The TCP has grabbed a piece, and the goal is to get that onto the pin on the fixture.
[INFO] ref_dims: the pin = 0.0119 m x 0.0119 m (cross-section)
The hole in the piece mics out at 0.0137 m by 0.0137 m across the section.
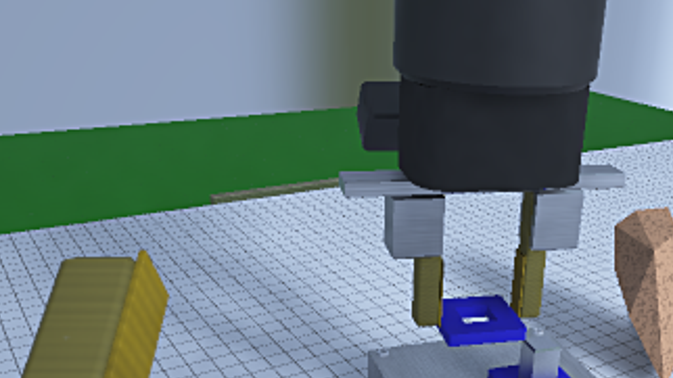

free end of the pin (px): (541, 342)
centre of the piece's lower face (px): (475, 325)
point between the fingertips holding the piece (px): (476, 318)
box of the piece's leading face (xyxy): [427, 305, 526, 347]
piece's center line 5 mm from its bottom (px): (476, 314)
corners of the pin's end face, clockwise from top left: (524, 338), (546, 335), (558, 346), (535, 350)
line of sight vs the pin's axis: 62.5°
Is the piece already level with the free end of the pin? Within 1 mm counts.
no
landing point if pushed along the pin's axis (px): (474, 342)
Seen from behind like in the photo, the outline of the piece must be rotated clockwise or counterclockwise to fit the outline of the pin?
counterclockwise
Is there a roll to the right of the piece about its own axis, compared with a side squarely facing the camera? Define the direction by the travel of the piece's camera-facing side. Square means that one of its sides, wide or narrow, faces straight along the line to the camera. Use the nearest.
yes
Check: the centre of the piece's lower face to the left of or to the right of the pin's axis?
left
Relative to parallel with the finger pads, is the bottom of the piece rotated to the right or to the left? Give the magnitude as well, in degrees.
Can't tell exactly from this view: somewhere between 31.0° left and 8.0° right. A closer look or another angle would help.
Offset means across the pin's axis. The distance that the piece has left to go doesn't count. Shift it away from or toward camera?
Away
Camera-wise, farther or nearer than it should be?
Nearer
